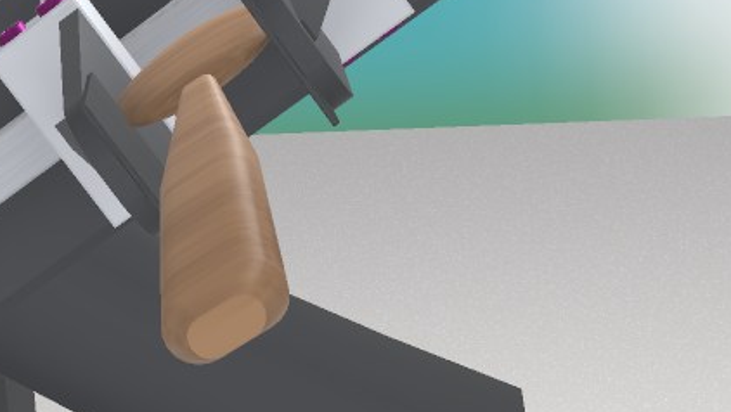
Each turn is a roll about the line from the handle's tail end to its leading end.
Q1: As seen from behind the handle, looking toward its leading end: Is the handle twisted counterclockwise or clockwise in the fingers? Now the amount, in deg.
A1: 3° counterclockwise
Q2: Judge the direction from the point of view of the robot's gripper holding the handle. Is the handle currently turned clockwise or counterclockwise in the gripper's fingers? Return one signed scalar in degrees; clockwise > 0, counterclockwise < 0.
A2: -3
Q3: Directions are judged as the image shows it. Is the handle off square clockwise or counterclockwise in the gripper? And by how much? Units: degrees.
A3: 3° clockwise
